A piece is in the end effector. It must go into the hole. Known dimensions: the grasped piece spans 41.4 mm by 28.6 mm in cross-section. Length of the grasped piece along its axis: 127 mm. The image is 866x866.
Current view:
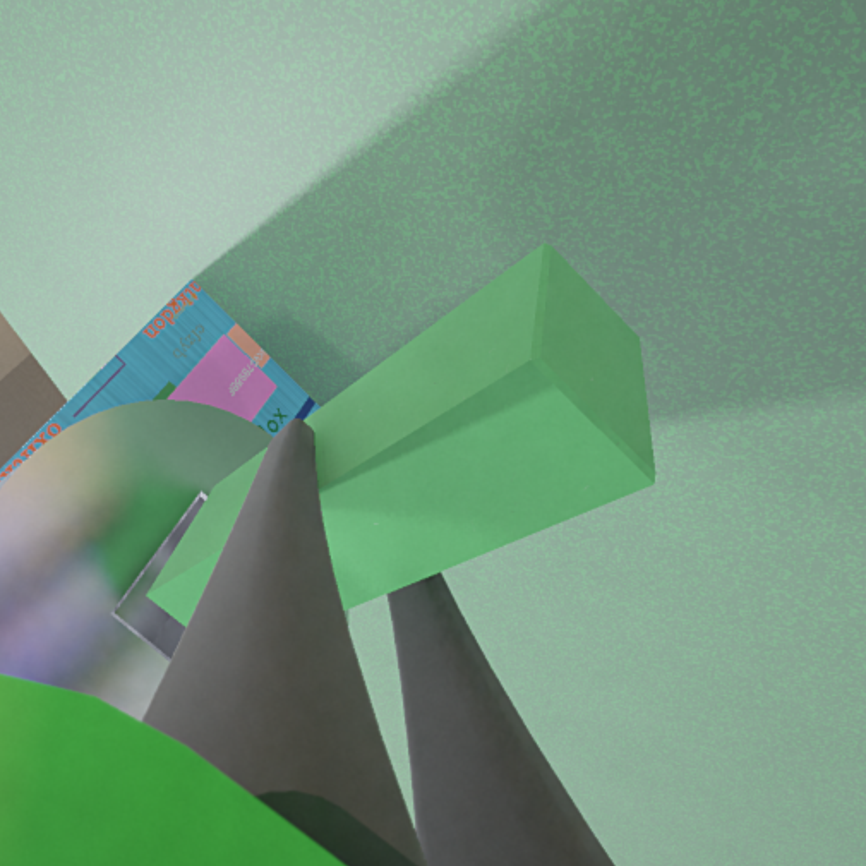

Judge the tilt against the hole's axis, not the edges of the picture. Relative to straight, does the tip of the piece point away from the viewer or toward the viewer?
toward
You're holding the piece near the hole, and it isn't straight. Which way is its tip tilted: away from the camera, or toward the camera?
toward
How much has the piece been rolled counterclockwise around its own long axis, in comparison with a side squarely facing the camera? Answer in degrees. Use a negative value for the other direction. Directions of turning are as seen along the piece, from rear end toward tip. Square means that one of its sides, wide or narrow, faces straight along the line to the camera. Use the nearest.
27.4
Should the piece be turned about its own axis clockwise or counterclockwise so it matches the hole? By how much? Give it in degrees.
0.0 deg
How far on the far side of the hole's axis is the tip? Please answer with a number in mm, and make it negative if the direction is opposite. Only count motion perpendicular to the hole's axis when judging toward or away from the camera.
3
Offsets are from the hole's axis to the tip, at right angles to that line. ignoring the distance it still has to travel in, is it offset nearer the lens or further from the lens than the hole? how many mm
further from the lens, 3 mm
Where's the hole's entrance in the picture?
(196,580)
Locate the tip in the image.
(218,567)
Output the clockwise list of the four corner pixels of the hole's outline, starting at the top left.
(201,495), (265,553), (191,674), (115,612)
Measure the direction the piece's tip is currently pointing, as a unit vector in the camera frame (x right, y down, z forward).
[-0.60, 0.50, 0.62]
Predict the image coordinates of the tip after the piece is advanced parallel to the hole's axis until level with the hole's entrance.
(204,568)
